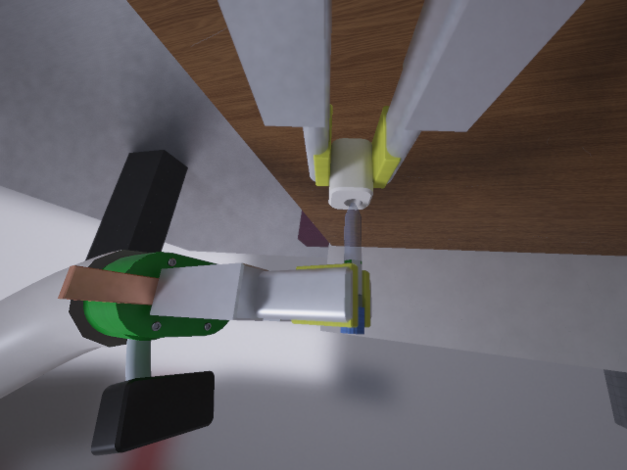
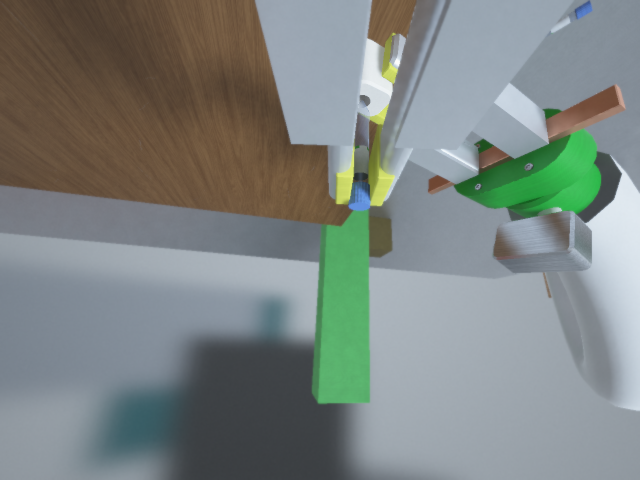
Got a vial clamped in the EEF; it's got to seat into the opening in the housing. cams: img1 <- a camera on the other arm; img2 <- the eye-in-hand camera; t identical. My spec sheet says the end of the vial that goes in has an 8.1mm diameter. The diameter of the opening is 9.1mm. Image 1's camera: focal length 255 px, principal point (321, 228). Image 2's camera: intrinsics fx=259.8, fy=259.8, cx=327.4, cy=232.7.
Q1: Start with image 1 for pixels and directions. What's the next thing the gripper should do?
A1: It's lined up and straight, so guide it straight in.
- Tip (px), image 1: (353, 203)
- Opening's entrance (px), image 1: (353, 203)
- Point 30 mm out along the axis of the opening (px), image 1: (352, 262)
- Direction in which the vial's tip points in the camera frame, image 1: [0.05, -0.94, 0.34]
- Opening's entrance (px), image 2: (361, 101)
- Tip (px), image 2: (361, 101)
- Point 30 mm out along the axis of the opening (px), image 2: (360, 151)
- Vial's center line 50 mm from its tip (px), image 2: (359, 187)
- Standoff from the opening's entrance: 0.2 mm
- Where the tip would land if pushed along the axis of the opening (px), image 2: (361, 101)
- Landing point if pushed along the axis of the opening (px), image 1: (353, 203)
